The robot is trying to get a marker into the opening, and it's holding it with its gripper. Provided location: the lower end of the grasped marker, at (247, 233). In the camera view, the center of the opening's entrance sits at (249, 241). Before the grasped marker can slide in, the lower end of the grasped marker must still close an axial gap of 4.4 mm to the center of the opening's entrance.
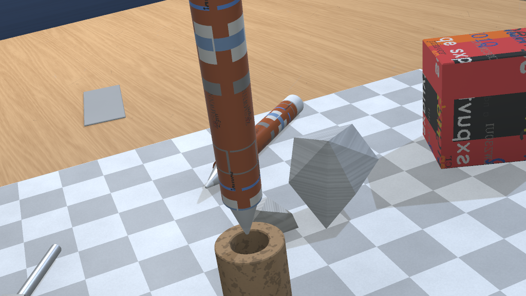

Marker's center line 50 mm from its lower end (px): (232, 122)
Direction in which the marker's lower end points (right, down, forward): [0.08, 0.77, 0.63]
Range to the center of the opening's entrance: 22.3 cm
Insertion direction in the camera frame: [0.12, 0.89, 0.44]
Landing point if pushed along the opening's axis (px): (248, 242)
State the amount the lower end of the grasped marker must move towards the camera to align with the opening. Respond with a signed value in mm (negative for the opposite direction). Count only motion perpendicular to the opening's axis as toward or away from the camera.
-1
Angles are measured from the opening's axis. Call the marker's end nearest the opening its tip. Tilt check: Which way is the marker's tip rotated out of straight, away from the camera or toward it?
The tip is rotated 13° away from the camera.
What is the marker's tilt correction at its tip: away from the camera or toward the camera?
The tip needs 13° toward the camera.
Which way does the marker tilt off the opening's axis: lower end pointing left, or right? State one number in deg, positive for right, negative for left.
-1
